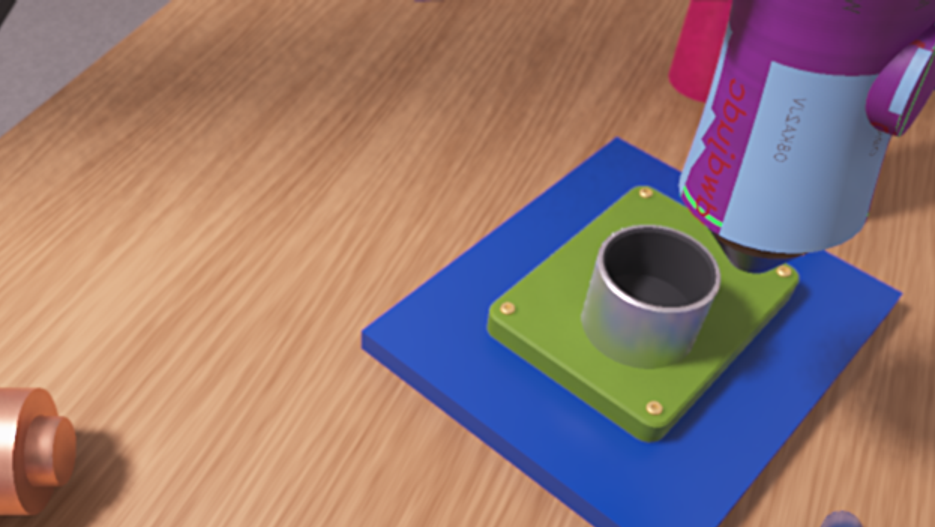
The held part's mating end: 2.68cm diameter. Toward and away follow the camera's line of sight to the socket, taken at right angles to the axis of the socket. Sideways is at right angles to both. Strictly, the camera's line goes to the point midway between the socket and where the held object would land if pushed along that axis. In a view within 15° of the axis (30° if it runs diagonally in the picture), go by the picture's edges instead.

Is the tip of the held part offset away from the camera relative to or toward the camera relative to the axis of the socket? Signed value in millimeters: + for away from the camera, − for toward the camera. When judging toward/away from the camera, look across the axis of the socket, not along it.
-19.9
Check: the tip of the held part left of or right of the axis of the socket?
Right
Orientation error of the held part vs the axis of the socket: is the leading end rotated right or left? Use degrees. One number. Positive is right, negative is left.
5.6
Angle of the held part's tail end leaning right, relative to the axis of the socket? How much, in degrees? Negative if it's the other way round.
-5.6
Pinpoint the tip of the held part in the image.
[751, 258]
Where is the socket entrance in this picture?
[659, 265]
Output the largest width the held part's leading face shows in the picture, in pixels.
48 px
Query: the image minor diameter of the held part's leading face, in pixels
29 px
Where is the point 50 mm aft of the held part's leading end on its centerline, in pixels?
[813, 65]
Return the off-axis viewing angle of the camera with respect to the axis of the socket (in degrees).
47.7°
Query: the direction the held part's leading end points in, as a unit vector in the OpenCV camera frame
[0.03, 0.68, 0.74]
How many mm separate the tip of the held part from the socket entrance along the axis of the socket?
30.0 mm
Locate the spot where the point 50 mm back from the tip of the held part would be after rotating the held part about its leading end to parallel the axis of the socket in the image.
[837, 75]
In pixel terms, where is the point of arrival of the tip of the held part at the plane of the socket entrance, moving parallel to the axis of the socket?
[713, 339]
